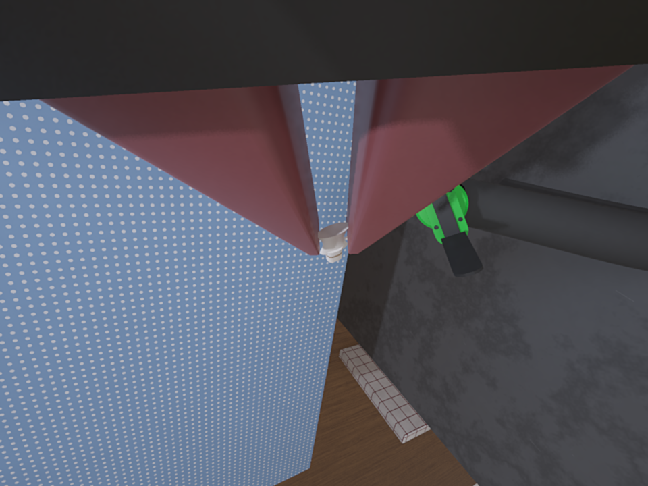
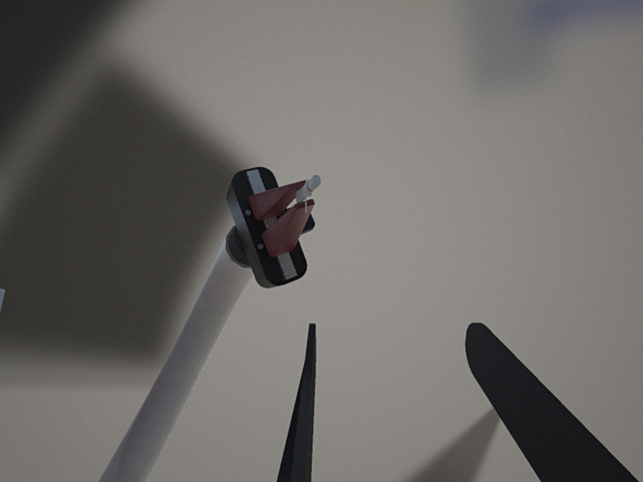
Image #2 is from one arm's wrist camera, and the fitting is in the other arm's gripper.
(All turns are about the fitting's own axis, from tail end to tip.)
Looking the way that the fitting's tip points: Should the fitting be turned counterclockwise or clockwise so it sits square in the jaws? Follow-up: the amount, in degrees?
18° clockwise
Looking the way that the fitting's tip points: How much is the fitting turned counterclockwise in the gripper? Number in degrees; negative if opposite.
18
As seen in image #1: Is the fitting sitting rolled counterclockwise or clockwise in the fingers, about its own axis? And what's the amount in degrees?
18° counterclockwise
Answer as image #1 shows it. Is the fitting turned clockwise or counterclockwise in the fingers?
counterclockwise
